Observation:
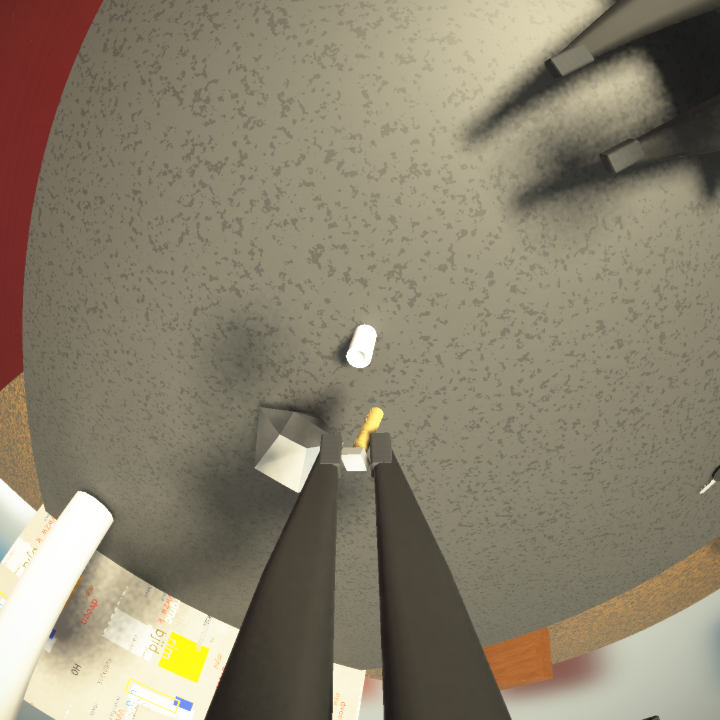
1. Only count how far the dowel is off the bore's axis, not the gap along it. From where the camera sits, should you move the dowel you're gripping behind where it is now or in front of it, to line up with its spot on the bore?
In front
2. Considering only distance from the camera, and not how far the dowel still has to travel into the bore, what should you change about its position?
Move it closer to the camera
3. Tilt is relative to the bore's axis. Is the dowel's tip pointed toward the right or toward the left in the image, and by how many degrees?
Toward the right, 10°
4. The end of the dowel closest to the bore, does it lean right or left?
It leans right.
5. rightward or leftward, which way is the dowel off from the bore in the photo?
rightward
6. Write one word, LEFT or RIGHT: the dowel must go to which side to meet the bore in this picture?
LEFT
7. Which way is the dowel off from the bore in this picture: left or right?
right
